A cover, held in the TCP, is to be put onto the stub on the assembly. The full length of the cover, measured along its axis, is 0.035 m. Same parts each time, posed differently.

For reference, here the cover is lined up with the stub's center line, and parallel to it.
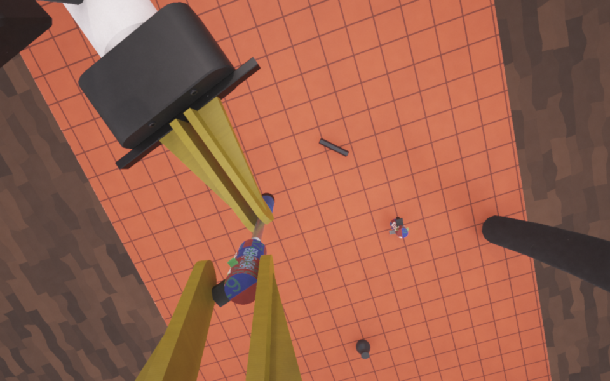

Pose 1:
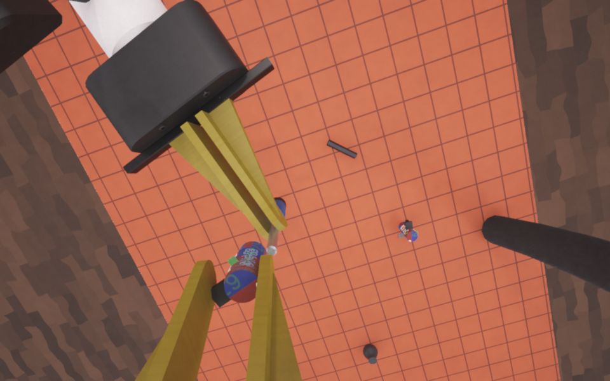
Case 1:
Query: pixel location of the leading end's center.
(252, 254)
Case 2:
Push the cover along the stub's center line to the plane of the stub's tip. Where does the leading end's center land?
(253, 251)

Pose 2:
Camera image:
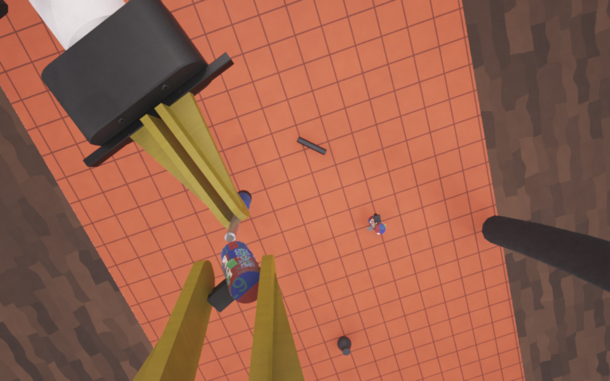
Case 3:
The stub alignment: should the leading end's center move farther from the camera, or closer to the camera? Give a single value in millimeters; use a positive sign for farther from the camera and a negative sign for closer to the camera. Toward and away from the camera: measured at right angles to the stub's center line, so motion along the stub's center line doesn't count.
-2
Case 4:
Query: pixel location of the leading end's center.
(235, 254)
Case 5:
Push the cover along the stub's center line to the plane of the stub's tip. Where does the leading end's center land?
(237, 243)

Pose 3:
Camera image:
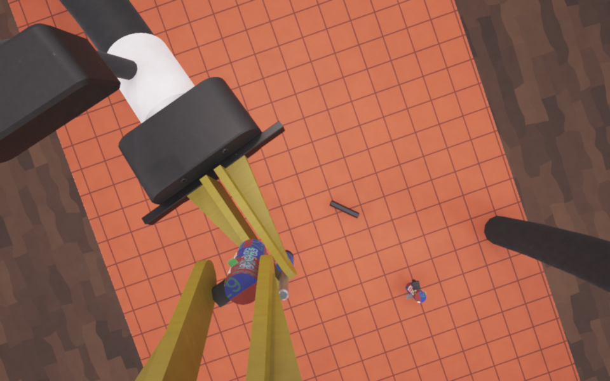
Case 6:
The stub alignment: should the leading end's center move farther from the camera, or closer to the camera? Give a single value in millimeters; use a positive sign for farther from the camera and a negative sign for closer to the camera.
21
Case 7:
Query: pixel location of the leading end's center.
(252, 251)
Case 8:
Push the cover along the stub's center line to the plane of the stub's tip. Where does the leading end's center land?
(253, 250)
